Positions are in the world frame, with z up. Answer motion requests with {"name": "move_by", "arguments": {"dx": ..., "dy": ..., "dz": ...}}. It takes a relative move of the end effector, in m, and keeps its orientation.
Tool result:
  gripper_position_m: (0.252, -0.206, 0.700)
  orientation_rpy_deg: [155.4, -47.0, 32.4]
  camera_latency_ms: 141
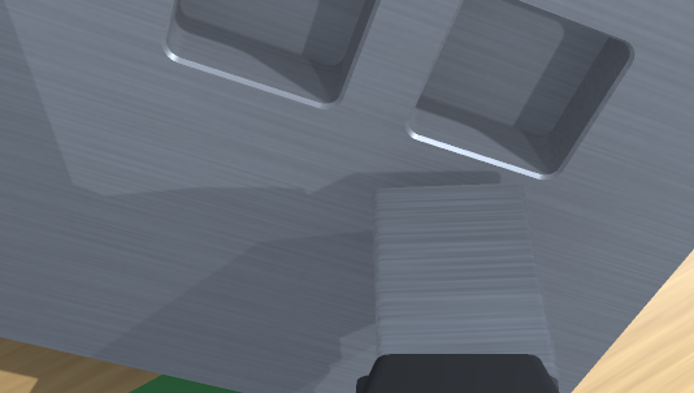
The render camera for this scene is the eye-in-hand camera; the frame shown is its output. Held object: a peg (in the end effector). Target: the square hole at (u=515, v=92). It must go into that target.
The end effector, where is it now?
(0.252, -0.206, 0.700)
